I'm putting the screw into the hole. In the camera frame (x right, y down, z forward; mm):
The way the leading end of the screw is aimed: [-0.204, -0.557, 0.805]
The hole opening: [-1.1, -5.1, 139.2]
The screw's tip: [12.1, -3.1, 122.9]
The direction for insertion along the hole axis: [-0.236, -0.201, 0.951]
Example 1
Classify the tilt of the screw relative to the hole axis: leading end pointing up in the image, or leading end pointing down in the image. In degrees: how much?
Up, 22°
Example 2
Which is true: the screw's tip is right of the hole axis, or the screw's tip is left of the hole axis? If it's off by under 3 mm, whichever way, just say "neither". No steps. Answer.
Right
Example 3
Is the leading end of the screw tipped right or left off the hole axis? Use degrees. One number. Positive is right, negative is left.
1
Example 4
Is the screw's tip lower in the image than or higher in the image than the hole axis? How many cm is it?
Higher, 0.14 cm
